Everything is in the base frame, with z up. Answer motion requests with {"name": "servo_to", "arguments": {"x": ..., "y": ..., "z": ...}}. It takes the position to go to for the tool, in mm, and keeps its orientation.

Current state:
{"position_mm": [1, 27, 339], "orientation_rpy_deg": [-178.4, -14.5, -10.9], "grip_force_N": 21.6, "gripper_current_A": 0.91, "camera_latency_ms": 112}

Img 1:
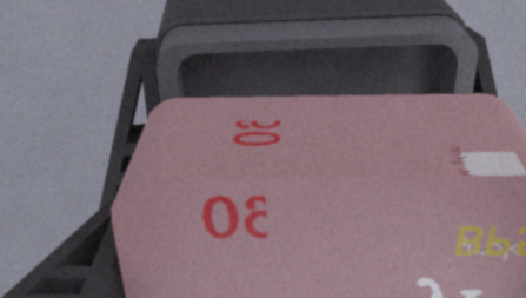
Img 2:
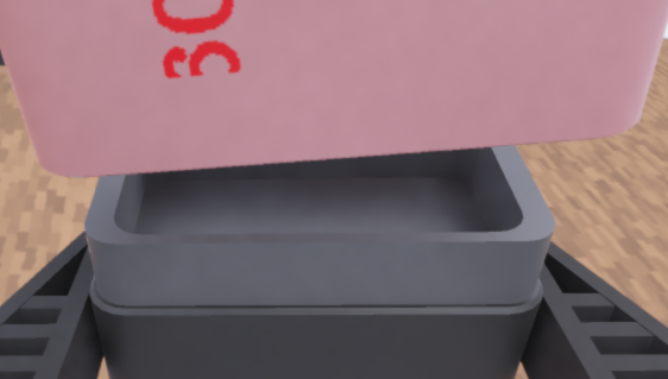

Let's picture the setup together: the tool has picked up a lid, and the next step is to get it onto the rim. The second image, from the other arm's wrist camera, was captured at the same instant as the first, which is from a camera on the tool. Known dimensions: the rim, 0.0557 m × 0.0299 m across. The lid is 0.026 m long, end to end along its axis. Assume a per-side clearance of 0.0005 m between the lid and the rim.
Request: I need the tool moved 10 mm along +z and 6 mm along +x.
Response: {"name": "servo_to", "arguments": {"x": 7, "y": 27, "z": 349}}
